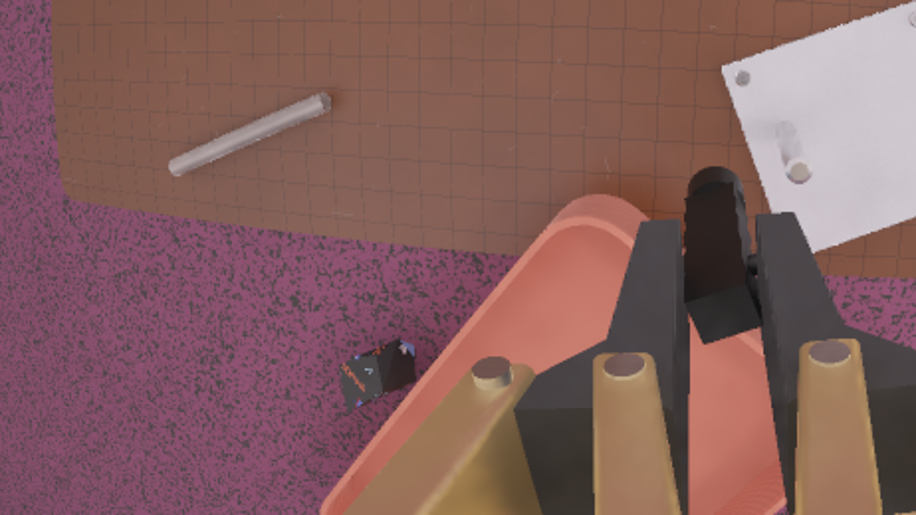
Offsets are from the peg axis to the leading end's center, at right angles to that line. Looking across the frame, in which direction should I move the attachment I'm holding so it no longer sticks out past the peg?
To the right.
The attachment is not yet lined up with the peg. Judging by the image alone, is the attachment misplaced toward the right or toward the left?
Toward the left
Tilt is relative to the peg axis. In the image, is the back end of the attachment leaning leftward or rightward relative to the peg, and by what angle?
Rightward, 3°
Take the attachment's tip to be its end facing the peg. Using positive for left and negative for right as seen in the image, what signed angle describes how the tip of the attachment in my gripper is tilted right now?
3°
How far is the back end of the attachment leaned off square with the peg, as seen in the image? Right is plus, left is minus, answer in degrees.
3°
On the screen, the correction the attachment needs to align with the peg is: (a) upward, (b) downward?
(a) upward
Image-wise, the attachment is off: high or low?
Low
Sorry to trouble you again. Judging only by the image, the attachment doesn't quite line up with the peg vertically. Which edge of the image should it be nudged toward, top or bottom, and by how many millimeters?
Top, 1 mm
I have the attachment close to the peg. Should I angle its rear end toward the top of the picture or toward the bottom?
Top
